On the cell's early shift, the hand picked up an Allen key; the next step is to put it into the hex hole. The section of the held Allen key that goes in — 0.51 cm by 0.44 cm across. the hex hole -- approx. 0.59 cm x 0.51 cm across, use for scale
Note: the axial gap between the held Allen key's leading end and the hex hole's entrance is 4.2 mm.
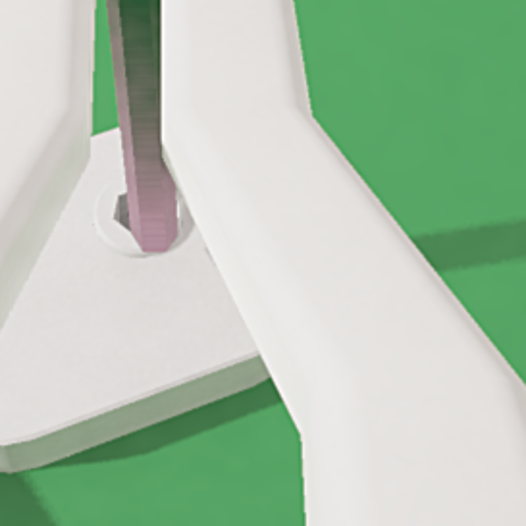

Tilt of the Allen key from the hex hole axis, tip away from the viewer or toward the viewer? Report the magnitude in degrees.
1° toward
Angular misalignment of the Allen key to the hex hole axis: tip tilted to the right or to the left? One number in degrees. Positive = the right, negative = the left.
1
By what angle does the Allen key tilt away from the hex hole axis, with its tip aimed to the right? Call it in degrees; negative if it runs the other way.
1
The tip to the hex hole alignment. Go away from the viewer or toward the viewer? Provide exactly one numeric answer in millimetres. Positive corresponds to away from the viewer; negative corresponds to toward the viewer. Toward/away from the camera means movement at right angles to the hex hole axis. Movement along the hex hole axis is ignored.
5.1
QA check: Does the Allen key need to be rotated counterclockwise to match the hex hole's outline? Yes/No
Yes
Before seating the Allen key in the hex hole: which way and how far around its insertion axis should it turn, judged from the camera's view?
counterclockwise 20°
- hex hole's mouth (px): (137,210)
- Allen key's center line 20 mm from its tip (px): (147,141)
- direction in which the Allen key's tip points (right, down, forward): [0.02, 0.60, 0.80]
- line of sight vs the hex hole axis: 27°
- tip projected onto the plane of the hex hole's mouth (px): (155,251)
